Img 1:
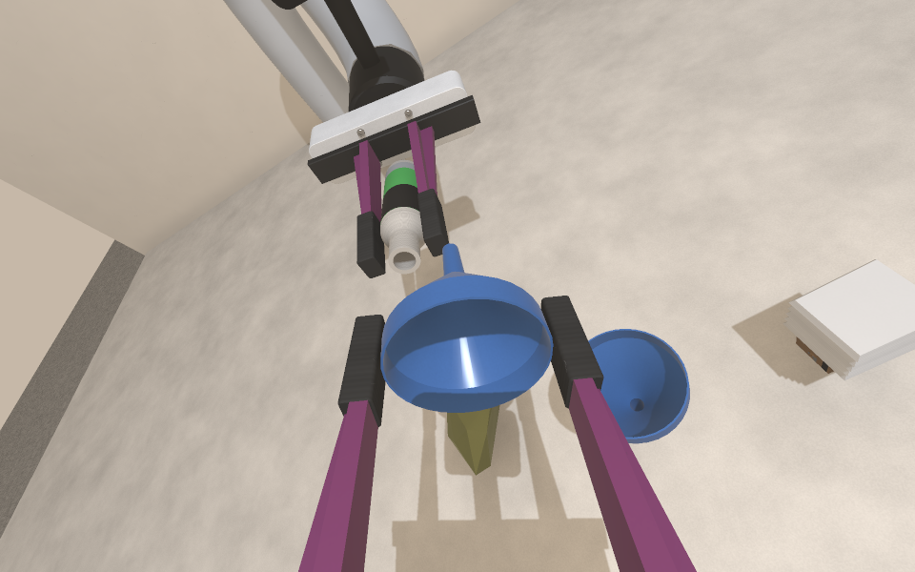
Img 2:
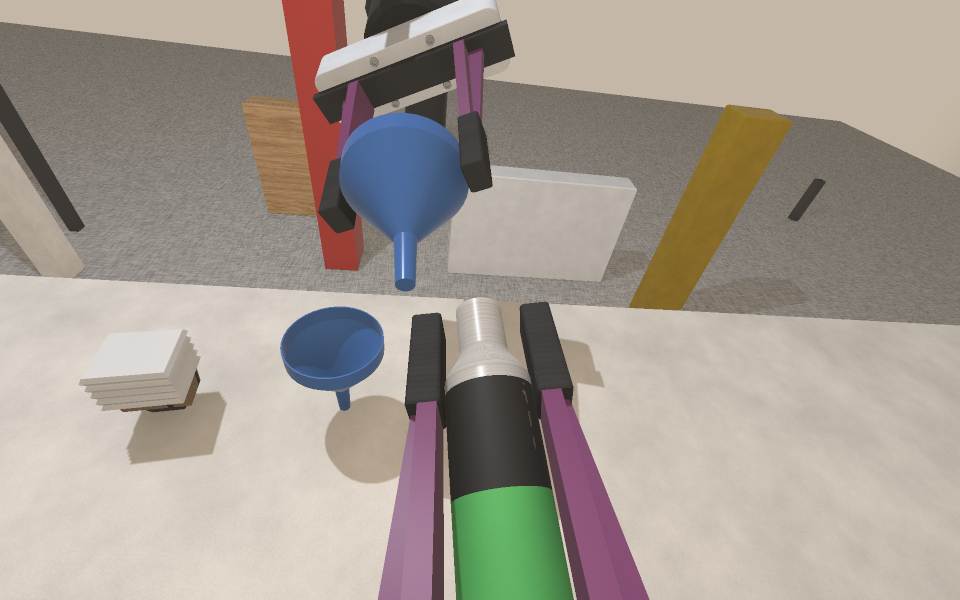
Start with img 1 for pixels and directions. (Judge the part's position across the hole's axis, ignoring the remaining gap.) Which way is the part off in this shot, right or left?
It's off to the right.
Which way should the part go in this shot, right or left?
It should go left.
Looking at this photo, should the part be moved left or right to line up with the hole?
It should be moved left.
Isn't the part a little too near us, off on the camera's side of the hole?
Yes
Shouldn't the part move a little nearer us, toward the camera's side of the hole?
No
